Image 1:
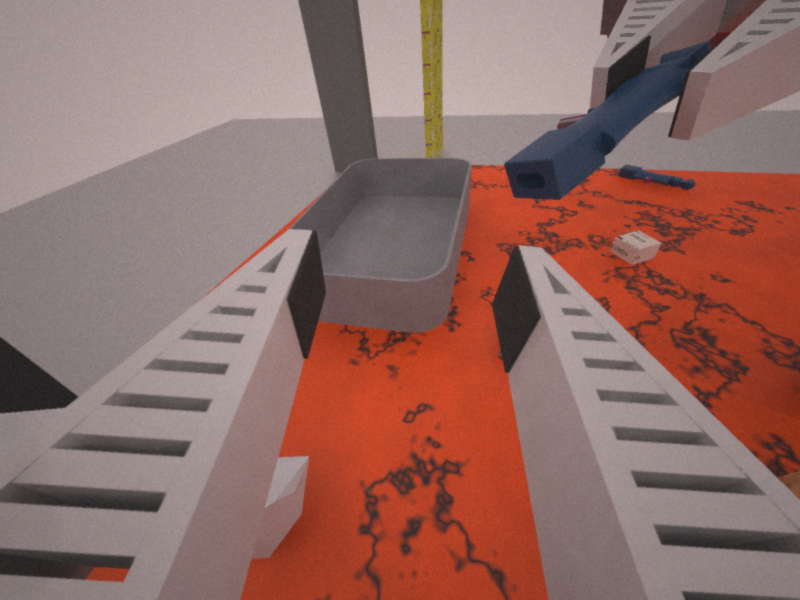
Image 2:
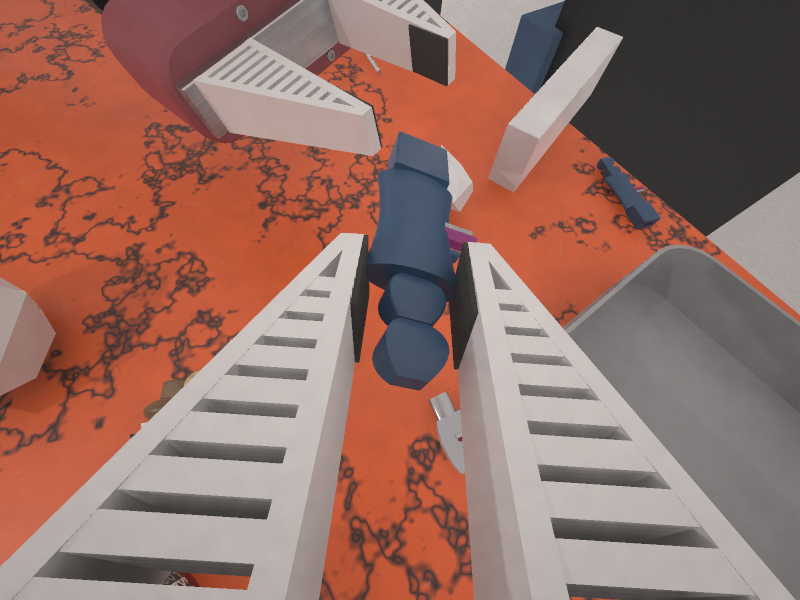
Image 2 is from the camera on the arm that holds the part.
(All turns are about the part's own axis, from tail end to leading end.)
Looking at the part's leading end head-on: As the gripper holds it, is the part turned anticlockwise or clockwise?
Anticlockwise
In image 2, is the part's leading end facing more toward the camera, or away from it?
Away
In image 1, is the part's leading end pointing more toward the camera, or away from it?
Toward
